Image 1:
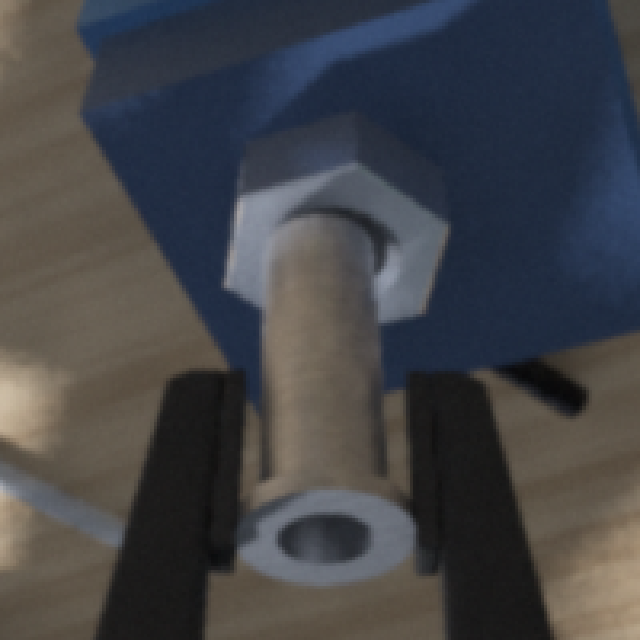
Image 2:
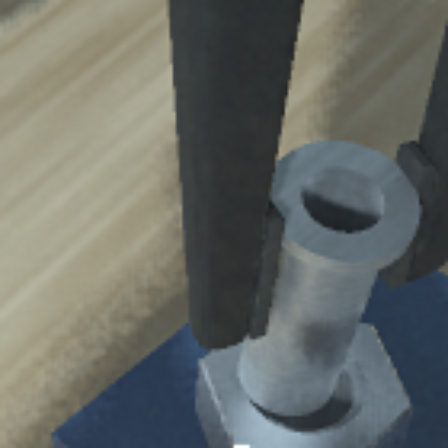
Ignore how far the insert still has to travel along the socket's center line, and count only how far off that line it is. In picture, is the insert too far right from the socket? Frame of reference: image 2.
No
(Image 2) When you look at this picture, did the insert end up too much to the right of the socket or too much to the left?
left
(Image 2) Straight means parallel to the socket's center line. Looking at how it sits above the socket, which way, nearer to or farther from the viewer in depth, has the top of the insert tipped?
Toward the viewer
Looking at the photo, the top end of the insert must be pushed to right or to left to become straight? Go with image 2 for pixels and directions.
left
